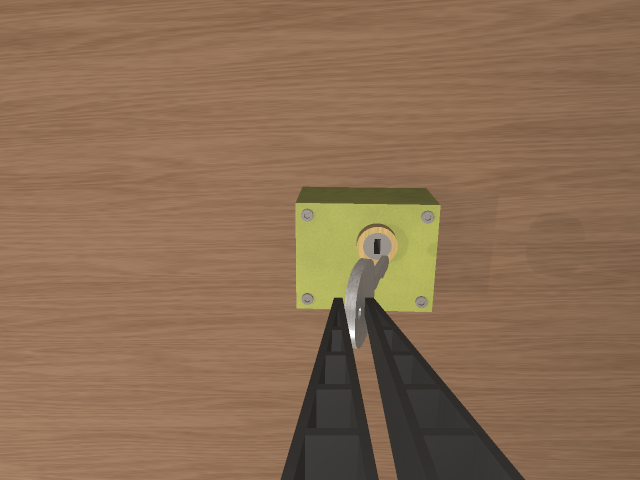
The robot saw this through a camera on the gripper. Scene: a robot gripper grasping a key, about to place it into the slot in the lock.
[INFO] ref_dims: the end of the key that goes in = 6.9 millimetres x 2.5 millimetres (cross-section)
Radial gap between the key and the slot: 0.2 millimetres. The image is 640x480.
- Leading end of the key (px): (385, 261)
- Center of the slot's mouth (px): (377, 246)
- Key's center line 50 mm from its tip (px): (356, 309)
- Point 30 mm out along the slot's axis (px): (382, 269)
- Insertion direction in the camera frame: [0.07, -0.29, 0.95]
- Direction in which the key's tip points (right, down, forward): [0.34, -0.27, 0.90]
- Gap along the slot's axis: 17.7 mm
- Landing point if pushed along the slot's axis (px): (382, 248)
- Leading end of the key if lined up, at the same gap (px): (380, 259)
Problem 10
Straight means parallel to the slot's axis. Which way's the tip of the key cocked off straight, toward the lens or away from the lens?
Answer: Away
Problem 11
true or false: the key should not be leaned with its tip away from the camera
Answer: true
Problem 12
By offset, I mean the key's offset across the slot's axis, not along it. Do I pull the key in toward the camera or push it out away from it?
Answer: Pull it in toward the camera, 1.3 mm.
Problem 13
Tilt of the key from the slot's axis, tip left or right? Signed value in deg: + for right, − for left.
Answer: 15.1
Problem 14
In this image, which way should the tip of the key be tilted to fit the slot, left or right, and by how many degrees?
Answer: Left, 15.1 degrees
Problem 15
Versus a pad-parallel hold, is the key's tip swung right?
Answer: Yes
